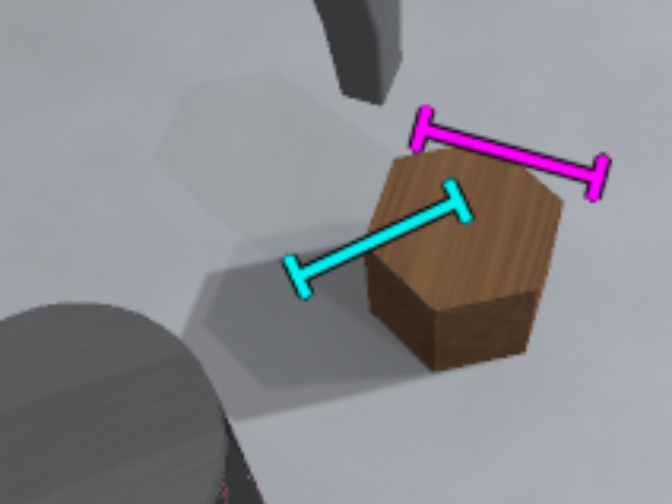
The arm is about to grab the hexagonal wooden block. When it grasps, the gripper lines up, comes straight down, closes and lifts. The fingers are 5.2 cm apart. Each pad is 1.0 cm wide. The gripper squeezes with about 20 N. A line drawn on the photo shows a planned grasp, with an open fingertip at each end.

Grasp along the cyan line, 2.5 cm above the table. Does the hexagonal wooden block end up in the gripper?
No.
